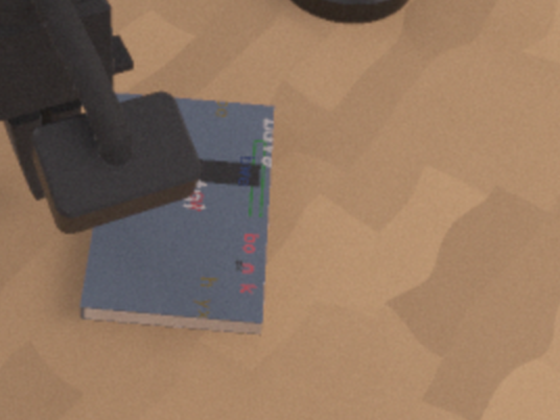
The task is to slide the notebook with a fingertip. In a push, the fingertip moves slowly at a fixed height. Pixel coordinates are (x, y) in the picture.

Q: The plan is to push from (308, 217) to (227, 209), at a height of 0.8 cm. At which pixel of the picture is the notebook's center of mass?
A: (183, 205)

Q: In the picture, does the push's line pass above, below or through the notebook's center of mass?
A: Through it

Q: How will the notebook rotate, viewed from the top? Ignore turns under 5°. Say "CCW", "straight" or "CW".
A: straight
